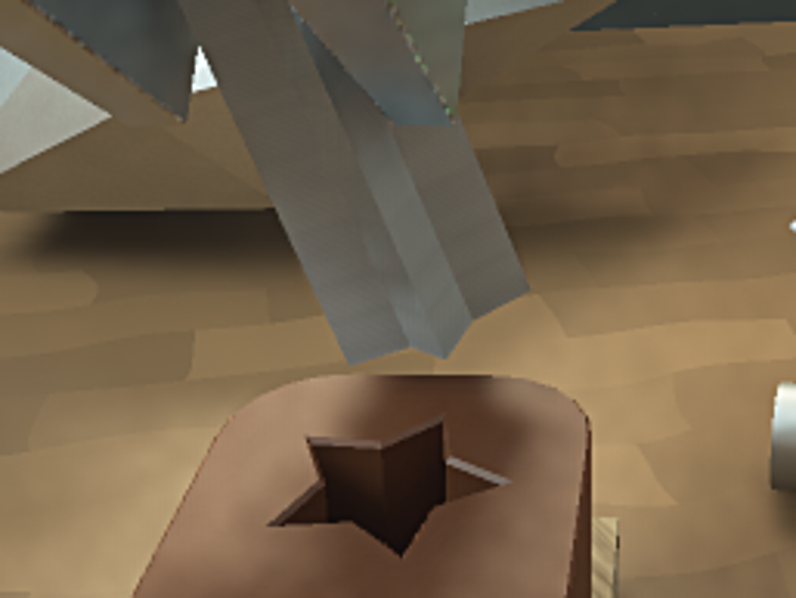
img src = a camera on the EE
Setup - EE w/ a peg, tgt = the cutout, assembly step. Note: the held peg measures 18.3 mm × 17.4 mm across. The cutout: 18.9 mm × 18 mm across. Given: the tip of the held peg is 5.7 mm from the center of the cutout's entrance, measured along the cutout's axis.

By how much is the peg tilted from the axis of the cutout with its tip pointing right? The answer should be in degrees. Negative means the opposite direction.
19
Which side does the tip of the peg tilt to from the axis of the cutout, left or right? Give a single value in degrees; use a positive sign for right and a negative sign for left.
19
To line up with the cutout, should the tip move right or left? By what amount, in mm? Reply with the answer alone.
5.2 mm left
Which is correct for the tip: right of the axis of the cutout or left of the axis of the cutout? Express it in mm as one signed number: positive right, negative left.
5.2
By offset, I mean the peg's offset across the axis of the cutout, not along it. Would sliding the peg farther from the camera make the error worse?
Yes
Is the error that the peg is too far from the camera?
Yes
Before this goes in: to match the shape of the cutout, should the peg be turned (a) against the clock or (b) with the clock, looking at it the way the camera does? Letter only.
a
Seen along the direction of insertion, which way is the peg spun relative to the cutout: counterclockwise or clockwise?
It's spun clockwise.
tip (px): [439, 314]
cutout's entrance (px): [387, 480]
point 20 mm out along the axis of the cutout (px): [377, 277]
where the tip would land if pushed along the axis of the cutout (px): [441, 365]
